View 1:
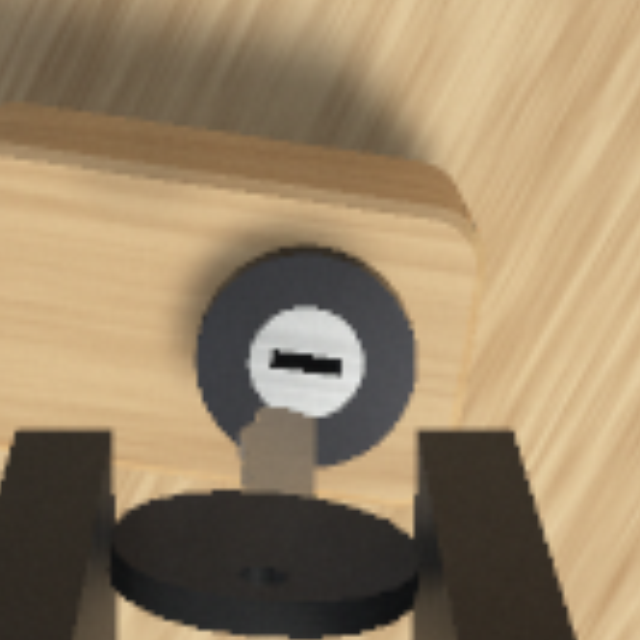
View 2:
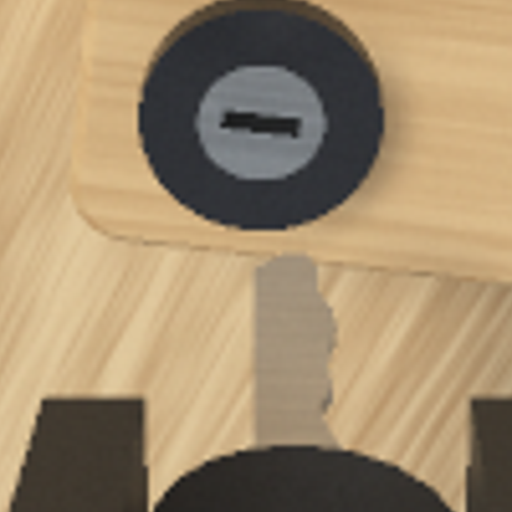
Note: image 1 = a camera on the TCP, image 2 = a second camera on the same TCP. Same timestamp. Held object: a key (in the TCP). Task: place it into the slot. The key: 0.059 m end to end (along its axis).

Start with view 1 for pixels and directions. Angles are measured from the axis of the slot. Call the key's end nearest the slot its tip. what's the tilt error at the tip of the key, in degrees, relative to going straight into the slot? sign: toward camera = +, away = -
-3°
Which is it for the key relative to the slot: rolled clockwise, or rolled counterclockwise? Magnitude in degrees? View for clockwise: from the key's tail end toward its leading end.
4° counterclockwise
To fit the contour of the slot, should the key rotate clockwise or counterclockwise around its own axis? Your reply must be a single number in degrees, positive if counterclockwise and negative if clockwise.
-4
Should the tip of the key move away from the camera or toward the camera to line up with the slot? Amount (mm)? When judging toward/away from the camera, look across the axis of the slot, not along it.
2.6 mm away
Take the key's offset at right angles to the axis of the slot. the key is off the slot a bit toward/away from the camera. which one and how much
toward, 2.6 mm
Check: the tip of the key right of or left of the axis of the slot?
left
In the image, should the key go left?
No
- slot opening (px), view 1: [306, 363]
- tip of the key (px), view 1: [274, 415]
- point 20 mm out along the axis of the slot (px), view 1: [306, 413]
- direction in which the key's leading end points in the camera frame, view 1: [0.03, -0.15, 0.99]
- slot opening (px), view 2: [261, 123]
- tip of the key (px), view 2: [295, 262]
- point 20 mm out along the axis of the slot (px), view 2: [260, 203]
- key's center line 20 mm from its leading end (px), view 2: [300, 378]
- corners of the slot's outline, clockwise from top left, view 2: [223, 109], [301, 119], [298, 137], [220, 128]
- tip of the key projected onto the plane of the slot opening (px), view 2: [292, 143]
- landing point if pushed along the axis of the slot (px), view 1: [278, 343]
